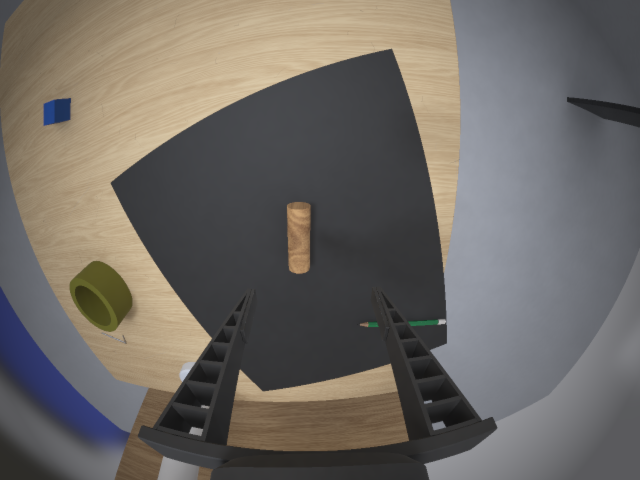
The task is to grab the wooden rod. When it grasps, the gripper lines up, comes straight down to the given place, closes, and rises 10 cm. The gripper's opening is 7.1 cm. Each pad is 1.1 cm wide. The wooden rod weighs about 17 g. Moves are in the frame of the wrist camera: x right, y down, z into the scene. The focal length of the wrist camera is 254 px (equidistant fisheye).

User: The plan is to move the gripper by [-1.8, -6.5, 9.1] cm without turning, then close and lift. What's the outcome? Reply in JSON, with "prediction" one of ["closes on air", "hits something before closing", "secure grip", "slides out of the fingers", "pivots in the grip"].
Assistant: {"prediction": "secure grip"}

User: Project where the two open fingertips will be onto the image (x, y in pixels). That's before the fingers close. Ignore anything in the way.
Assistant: [261, 208] and [334, 207]

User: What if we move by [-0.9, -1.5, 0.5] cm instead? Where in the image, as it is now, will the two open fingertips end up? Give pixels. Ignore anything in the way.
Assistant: [244, 270] and [356, 269]

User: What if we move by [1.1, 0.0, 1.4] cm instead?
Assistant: [277, 291] and [383, 288]

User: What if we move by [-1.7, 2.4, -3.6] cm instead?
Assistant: [212, 352] and [350, 355]

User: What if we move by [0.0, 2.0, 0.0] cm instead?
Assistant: [257, 325] and [369, 323]
